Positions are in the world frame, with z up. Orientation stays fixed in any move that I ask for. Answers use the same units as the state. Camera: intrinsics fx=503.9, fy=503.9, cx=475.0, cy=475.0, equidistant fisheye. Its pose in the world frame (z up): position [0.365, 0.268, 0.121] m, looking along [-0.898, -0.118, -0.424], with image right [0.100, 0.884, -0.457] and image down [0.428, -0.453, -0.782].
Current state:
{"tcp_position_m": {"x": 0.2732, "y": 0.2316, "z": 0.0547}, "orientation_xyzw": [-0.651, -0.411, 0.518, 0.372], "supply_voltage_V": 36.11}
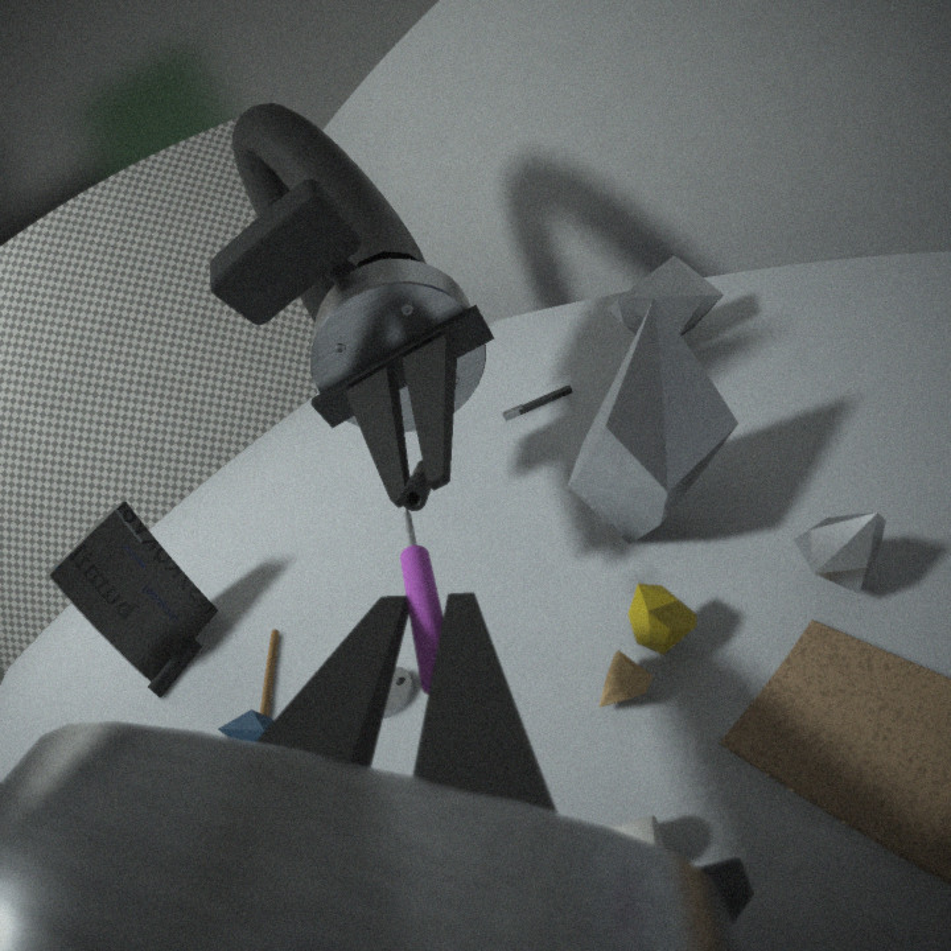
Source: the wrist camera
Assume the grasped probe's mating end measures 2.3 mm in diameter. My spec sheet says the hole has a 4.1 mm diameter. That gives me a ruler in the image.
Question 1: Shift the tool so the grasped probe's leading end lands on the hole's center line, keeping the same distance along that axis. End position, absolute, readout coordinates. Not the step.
{"x": 0.2733, "y": 0.2327, "z": 0.0545}
